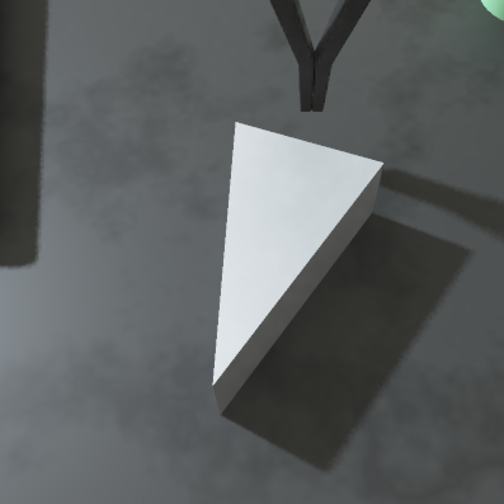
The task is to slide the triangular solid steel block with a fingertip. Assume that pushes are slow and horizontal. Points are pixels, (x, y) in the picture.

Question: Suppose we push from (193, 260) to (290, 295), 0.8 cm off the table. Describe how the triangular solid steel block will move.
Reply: It slides, and turns counterclockwise by about 35° (seen from above).
